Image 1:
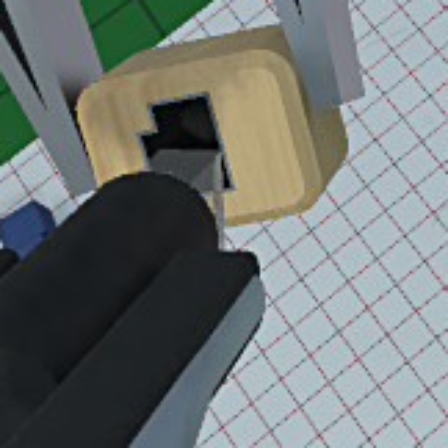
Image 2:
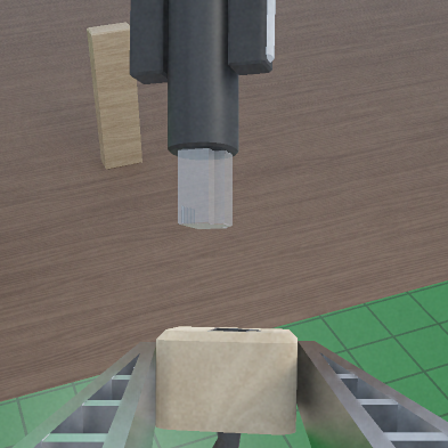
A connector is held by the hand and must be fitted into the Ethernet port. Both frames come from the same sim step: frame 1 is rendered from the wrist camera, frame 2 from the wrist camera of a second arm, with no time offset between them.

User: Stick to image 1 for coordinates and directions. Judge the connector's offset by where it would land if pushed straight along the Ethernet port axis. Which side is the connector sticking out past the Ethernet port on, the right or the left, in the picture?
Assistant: right

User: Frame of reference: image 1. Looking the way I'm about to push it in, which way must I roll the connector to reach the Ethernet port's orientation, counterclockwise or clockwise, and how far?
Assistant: Counterclockwise, 13°.
